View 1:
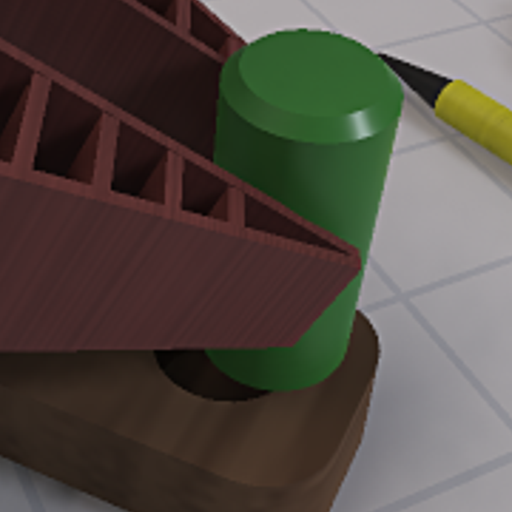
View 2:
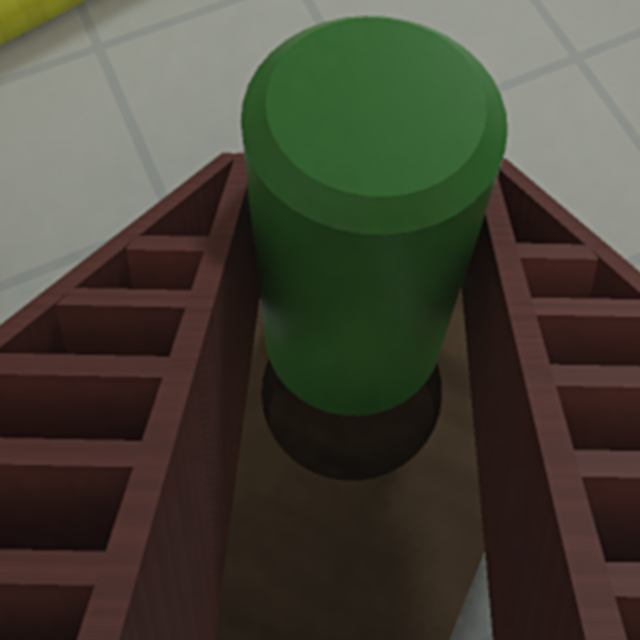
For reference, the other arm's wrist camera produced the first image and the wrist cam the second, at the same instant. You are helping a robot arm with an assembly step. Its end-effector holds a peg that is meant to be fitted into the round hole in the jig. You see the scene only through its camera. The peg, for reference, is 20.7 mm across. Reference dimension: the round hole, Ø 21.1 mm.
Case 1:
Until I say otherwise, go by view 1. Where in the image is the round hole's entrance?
x=227, y=343
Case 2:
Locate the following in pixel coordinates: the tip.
x=272, y=341
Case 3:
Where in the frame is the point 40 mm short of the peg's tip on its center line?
x=307, y=114
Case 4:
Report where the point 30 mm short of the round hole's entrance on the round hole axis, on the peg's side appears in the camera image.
x=238, y=176
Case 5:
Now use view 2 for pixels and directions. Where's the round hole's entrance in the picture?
x=352, y=388
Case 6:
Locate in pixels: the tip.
x=352, y=335
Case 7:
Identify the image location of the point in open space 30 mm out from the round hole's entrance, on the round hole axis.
x=351, y=283
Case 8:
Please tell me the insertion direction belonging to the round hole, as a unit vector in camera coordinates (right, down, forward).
[-0.01, 0.48, 0.88]
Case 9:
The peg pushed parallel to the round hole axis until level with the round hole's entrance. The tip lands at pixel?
x=352, y=337
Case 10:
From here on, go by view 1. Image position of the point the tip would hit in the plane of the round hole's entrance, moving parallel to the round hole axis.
x=272, y=344
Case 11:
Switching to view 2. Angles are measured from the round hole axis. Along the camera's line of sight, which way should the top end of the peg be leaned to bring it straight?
Toward the camera
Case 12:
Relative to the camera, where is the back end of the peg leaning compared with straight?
Away from the camera
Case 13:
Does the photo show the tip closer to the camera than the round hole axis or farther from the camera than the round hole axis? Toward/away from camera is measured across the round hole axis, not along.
farther
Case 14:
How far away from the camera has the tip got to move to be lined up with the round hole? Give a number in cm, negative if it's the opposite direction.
-0.63
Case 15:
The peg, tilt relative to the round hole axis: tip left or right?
left
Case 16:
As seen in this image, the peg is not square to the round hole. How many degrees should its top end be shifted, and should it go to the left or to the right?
2 degrees, to the left
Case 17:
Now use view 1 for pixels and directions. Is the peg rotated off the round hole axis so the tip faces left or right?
left
